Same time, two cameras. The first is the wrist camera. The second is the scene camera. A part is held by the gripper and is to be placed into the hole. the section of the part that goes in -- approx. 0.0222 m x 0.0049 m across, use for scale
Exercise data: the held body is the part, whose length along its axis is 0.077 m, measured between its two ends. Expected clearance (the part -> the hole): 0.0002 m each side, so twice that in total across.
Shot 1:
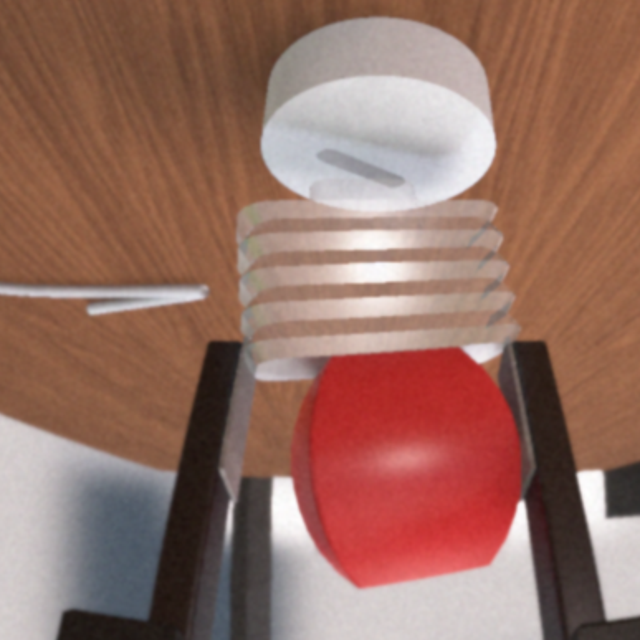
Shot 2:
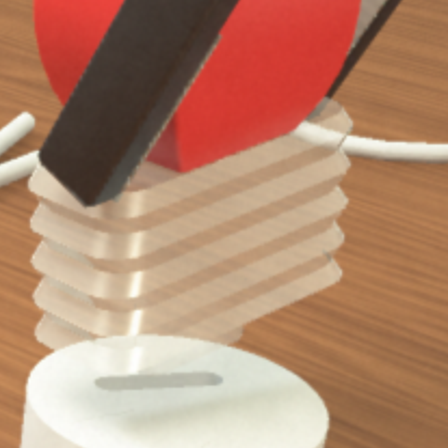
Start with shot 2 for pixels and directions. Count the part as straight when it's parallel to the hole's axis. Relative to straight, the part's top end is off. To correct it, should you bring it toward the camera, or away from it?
away

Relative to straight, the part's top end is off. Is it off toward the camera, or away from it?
toward

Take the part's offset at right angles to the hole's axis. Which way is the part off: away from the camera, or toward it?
toward

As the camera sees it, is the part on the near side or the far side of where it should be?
the near side

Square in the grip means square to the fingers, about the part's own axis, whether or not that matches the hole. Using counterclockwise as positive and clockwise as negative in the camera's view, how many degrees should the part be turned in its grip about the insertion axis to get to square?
+13.4°

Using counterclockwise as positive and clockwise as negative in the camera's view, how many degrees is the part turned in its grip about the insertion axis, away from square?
-13.4°

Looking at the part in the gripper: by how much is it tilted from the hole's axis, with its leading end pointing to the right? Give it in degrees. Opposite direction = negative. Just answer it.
+7.4

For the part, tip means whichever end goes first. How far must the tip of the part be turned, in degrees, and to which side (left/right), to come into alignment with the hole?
7.4 degrees, left

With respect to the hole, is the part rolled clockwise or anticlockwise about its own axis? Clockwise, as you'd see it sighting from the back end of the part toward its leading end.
anticlockwise
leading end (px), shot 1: (361, 184)
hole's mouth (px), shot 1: (362, 169)
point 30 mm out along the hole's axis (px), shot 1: (360, 296)
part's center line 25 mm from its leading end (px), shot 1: (376, 299)
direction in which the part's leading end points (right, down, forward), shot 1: [-0.12, -0.95, 0.30]
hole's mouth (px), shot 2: (158, 381)
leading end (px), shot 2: (189, 353)
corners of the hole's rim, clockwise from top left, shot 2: (91, 377), (215, 370), (226, 384), (100, 391)
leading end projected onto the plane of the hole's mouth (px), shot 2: (183, 390)
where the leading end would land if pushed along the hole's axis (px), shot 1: (362, 156)
